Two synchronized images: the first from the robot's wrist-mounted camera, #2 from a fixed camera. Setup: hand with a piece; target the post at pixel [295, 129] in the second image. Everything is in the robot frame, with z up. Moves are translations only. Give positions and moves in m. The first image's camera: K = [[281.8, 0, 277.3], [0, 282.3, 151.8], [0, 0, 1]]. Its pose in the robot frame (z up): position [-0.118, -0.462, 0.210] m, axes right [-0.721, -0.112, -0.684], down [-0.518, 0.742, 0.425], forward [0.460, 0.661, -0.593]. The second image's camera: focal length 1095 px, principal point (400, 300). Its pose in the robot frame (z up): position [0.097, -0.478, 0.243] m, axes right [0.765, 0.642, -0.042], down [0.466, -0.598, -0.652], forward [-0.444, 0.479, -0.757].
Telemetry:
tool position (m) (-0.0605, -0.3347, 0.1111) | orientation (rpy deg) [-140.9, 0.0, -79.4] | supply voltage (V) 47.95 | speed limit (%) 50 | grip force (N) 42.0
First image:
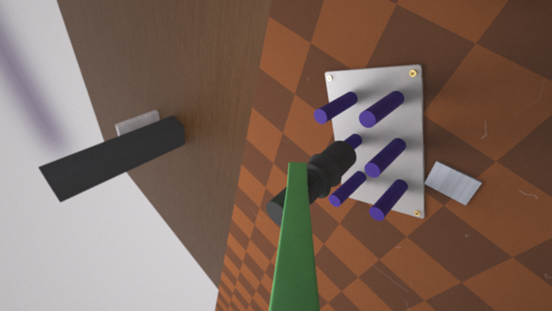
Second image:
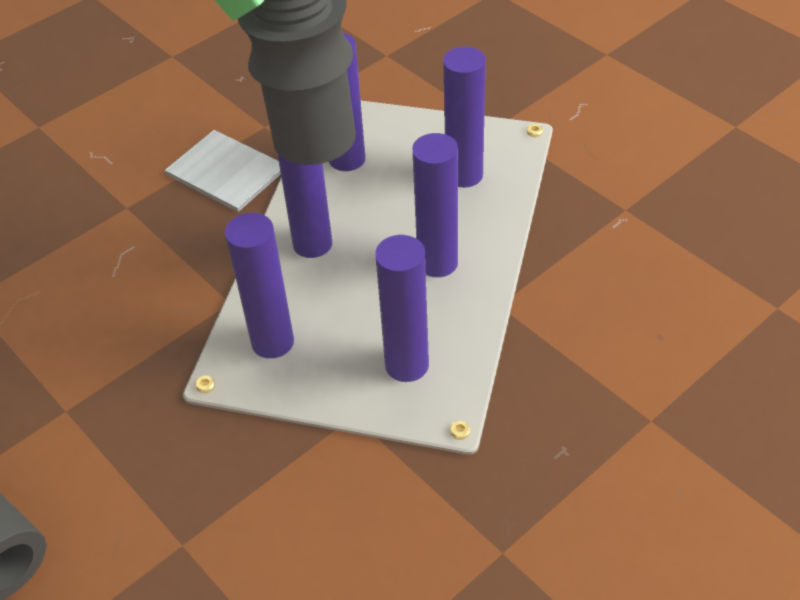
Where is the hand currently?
(-0.0605, -0.3347, 0.1111)

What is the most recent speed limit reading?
50%
